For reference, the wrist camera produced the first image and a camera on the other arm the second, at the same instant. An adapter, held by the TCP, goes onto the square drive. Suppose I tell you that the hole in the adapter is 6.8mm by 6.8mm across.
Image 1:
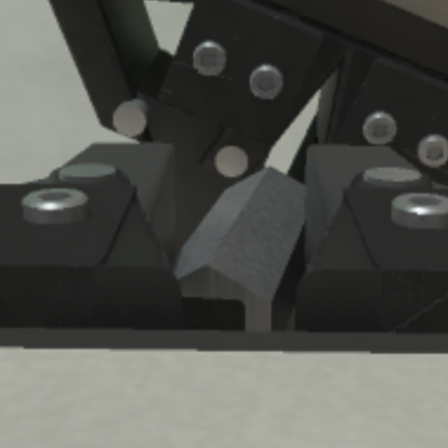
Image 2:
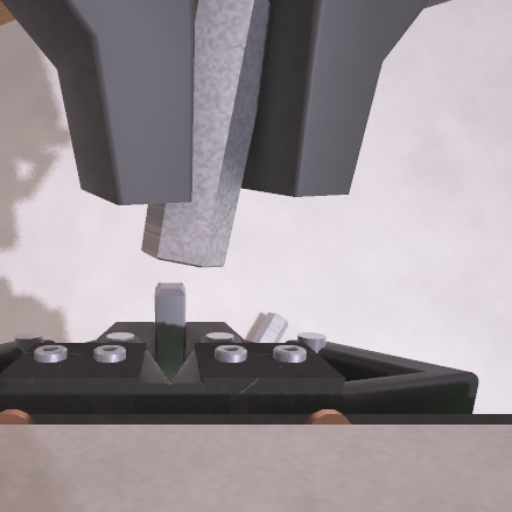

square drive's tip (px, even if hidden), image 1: [227, 321]
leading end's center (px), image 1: [271, 215]
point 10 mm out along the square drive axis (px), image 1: [226, 351]
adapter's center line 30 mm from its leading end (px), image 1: [217, 316]
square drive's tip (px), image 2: [170, 285]
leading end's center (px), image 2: [182, 259]
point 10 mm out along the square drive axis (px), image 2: [170, 236]
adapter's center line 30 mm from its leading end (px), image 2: [222, 34]
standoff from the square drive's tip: 10.1 mm
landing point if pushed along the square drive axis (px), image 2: [181, 320]
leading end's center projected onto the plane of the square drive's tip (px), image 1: [269, 193]
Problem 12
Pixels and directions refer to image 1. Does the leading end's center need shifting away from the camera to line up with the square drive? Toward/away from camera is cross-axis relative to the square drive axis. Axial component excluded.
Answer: yes
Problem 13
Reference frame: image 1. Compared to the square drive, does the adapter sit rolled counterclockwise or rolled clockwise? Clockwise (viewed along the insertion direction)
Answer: counterclockwise
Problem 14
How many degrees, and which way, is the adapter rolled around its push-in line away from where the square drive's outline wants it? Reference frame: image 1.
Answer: 23.6° counterclockwise.
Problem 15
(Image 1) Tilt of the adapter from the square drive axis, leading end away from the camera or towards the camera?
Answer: towards
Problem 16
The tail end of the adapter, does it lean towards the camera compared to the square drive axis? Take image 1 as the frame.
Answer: no
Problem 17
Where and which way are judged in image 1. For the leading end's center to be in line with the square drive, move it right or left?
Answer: left
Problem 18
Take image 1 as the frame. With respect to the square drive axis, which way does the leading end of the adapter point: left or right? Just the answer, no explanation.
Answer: right
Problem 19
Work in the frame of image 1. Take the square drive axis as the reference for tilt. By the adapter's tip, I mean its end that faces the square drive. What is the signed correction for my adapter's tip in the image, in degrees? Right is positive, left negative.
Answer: -11.5°
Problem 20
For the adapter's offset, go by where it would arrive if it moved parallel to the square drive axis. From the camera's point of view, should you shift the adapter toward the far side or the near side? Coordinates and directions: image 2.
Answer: The far side
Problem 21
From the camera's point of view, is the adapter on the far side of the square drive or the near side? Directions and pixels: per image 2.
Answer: The near side
